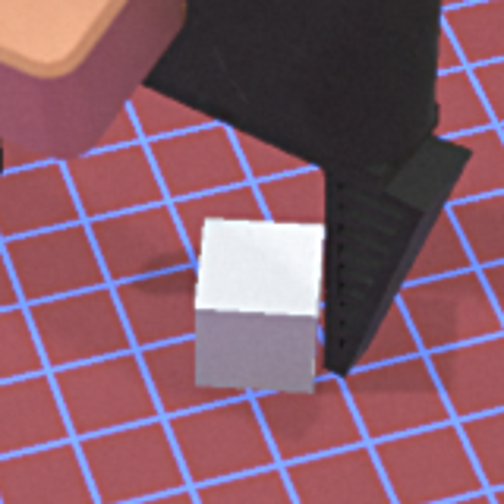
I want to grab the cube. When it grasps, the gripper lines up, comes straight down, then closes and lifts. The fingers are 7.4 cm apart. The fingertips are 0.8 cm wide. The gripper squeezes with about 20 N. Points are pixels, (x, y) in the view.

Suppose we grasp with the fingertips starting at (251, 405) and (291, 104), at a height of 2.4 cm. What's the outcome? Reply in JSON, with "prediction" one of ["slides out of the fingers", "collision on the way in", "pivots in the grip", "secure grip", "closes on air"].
{"prediction": "closes on air"}
